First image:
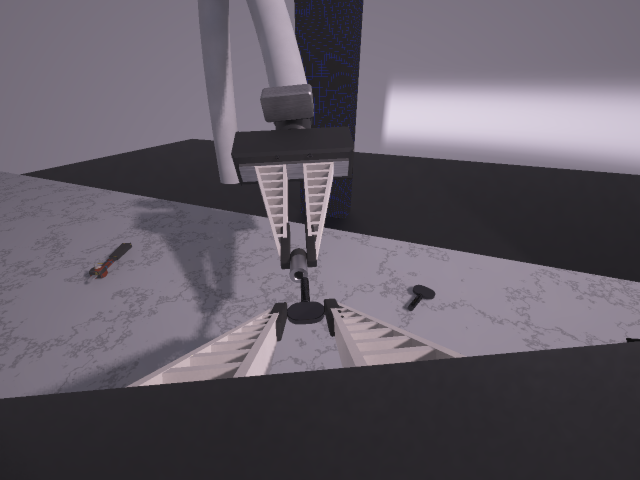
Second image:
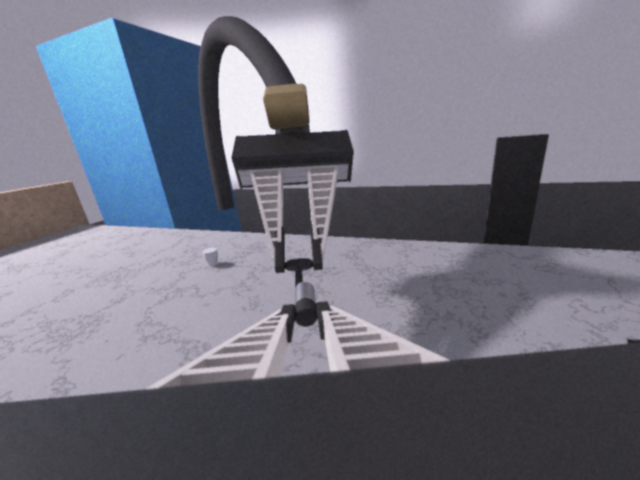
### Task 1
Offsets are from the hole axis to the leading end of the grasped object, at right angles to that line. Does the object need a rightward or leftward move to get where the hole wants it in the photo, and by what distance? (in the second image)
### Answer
Rightward, 4.2 mm
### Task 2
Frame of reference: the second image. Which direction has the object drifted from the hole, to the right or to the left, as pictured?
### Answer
It has drifted to the left.
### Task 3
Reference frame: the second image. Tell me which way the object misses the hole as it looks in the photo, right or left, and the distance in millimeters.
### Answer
Left, 4.2 millimeters
